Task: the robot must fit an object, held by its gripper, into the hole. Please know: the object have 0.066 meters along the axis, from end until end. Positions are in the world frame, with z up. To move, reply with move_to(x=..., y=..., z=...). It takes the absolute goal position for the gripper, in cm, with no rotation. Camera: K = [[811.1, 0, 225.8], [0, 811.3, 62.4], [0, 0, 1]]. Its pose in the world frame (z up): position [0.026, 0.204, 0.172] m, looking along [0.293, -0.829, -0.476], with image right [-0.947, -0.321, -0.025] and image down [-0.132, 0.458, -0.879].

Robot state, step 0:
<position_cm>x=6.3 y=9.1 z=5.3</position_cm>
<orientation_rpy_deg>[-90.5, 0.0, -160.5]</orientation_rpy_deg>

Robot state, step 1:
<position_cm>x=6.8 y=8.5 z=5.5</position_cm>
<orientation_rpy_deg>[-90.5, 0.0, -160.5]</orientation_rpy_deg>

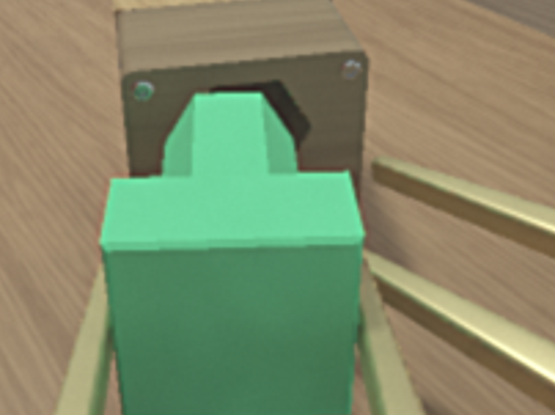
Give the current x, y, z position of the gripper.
x=6.8 y=8.5 z=5.5
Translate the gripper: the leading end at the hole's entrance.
move_to(x=6.7, y=7.4, z=5.0)
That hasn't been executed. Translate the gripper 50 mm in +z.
move_to(x=6.8, y=8.5, z=10.5)
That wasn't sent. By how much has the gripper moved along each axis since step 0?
x=0.5 y=-0.6 z=0.2
